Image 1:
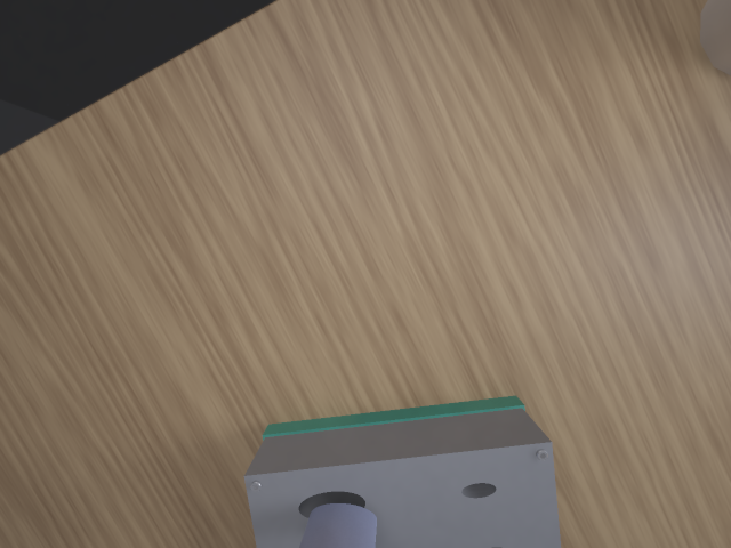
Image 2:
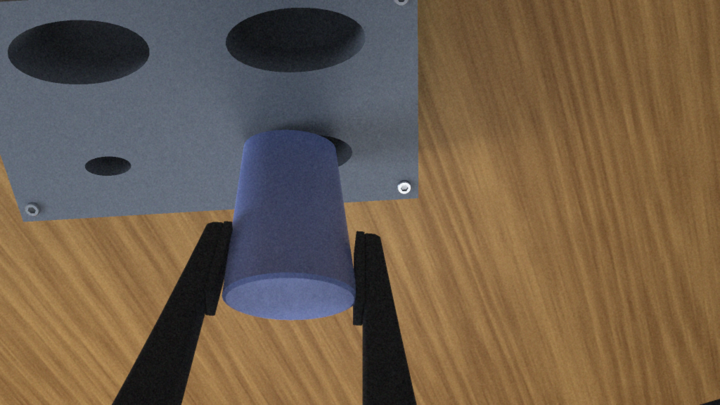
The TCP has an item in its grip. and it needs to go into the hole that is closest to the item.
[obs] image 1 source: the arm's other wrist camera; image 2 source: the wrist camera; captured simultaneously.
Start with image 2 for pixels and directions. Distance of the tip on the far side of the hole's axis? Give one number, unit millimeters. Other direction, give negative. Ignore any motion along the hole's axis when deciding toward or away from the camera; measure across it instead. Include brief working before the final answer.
Image 2: tip at (290,147), hole at (306,154)
Image 1: tip at (343,516), hole at (332,506)
Let g be the gap along the axis, d the offset away from image 2's camera, and s the offset to the right in image 2
s ≈ -6.2 mm
In image 2 it looks -1.9 mm out along the axis: 0.4 g + 0.92 d + 0.03 s = -1.9
In image 1 it looks 3.4 mm out along the axis: 0.63 g - 0.78 d + 0.06 s = 3.4
Solving: g = 2.4 mm, d = -2.9 mm
Answer: -2.9
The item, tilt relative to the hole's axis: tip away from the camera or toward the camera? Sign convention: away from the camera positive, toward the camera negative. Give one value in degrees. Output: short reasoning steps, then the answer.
Tip at (290,147)
50 mm back along its center line: (290,220)
If it were straight, that would be at (280,214)
The difference has a component of 5.1 px away from the camera
At about 2.99 px/mm, that's 5.1 / 2.99 = 1.7 mm
Its rear end leans asin(1.7 / 50) = 2° that way, so its tip points toward the camera
Answer: -2
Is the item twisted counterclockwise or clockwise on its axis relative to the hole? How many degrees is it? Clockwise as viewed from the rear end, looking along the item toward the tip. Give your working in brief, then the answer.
Across its tip, its midline runs from (247,145) to (332,149)
Matched to the hole, that would run from (248,151) to (332,144)
So it's rolled about 8° clockwise
Answer: clockwise, 8°
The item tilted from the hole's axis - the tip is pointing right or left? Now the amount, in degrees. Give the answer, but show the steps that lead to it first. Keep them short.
Tip at (290,147)
50 mm back along its center line: (290,220)
If it were straight, that would be at (280,214)
The difference has a component of 11.2 px right
At about 3.45 px/mm, that's 11.2 / 3.45 = 3.2 mm
Its rear end leans asin(3.2 / 50) = 4° that way, so its tip points left
Answer: left, 4°
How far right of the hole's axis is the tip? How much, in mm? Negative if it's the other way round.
-6.2
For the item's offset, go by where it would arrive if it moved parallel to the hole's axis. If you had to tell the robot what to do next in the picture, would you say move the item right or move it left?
I'd say move it right.
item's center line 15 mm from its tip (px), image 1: (338,540)
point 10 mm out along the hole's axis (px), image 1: (329,521)
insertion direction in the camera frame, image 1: [0.02, -0.10, 0.99]
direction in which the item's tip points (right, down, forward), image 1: [0.09, -0.06, 0.99]
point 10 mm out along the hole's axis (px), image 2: (305,165)
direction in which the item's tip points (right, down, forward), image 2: [-0.10, -0.50, 0.86]
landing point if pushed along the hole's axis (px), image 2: (290,145)
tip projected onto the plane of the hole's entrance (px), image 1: (344,512)
